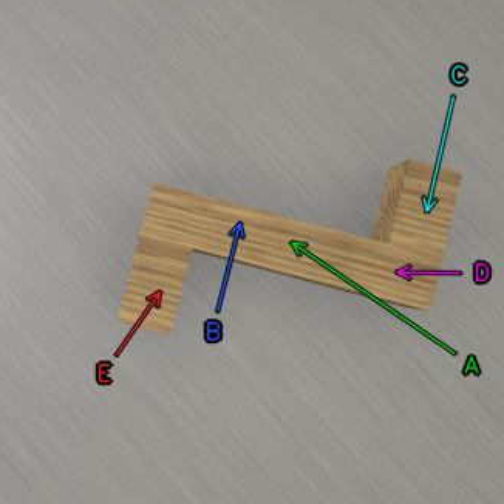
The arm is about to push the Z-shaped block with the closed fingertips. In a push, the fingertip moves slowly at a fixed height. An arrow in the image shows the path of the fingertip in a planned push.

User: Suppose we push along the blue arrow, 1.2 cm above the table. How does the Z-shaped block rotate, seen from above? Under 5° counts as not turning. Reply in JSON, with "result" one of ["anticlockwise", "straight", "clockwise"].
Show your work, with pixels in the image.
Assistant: The push goes from (217, 311) to (240, 223).
In the image, it goes mostly up.
The center of mass is at (285, 247).
The push's line passes left of the center of mass.
Pushing up, left of the center of mass, turns it clockwise.
Answer: {"result": "clockwise"}
